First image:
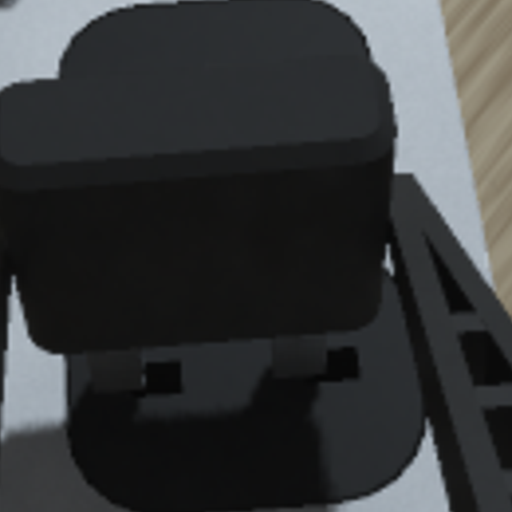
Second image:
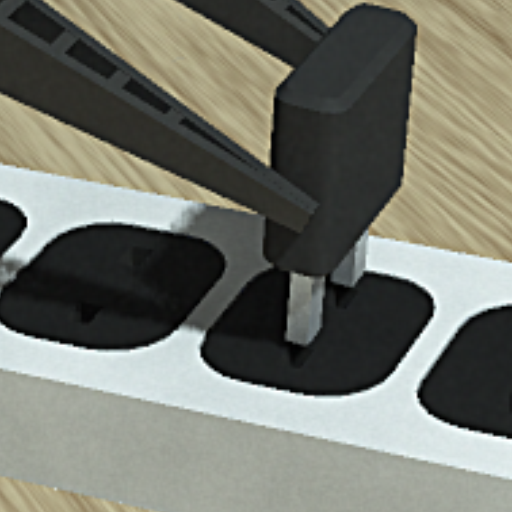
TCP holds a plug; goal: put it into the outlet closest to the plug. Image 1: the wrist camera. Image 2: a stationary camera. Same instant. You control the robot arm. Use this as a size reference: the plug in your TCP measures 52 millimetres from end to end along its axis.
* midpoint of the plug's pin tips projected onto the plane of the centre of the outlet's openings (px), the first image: (209, 376)
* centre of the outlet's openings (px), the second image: (318, 326)
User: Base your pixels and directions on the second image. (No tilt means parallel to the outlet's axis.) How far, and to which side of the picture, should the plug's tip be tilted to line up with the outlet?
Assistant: 4.4° to the right
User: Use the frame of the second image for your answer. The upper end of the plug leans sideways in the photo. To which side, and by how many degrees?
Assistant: Right, 4.4°
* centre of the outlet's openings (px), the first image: (242, 372)
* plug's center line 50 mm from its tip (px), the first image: (188, 122)
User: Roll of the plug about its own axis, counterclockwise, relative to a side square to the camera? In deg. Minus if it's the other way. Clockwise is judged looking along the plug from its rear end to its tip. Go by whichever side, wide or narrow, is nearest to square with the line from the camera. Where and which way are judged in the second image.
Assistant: -18.8
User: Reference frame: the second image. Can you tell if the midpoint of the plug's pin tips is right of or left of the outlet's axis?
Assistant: right
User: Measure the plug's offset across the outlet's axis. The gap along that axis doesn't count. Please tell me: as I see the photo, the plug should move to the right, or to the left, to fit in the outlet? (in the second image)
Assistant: To the left
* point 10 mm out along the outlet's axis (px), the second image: (318, 277)
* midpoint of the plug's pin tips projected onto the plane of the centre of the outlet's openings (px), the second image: (325, 315)
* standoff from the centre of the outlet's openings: 2 mm
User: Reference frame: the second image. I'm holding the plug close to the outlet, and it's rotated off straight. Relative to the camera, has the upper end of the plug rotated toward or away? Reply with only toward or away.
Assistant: toward
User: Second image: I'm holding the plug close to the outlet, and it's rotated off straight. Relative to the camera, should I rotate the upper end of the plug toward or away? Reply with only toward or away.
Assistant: away
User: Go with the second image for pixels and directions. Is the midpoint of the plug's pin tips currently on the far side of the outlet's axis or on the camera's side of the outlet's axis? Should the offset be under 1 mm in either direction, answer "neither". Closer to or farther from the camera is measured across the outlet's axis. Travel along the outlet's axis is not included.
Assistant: far side
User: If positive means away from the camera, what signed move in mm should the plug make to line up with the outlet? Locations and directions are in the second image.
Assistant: -4 mm
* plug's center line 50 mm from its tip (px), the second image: (347, 59)
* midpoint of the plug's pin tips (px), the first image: (208, 371)
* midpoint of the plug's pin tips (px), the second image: (325, 307)
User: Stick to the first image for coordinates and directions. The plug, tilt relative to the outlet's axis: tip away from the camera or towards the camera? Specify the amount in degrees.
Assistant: towards, 4.6 deg
